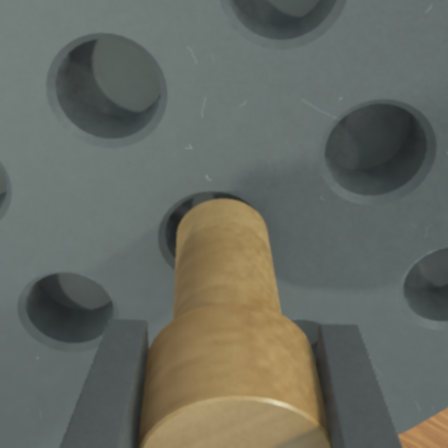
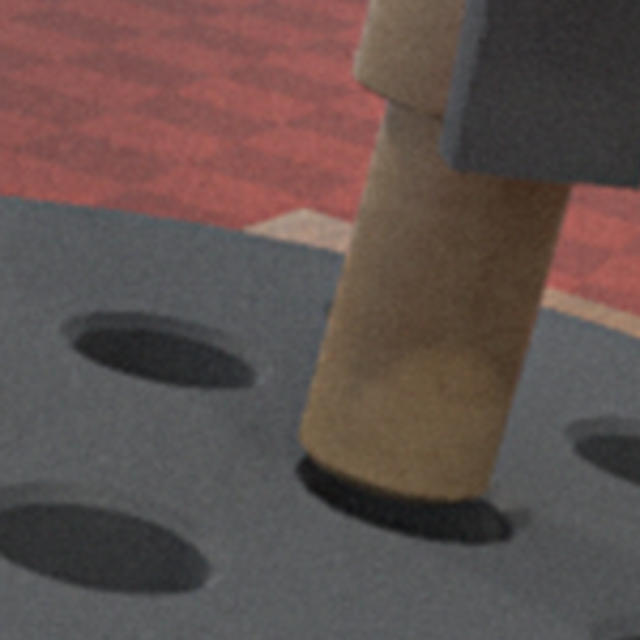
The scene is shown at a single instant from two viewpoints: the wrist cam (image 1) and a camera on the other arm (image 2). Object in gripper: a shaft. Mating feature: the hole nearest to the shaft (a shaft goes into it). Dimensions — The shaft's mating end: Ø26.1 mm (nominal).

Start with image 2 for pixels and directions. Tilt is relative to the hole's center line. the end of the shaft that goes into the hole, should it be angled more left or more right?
right
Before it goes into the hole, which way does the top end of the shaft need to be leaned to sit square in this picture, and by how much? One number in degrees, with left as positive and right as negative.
2.3°
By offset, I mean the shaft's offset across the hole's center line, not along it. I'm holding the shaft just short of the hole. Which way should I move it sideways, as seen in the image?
Right.
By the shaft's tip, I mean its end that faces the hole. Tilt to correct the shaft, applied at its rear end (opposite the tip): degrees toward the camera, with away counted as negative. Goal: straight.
2.5°
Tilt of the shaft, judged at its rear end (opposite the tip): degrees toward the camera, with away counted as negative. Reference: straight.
-2.5°
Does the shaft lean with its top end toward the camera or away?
away
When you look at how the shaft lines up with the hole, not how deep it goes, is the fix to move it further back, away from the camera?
No
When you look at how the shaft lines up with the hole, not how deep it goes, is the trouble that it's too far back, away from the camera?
Yes
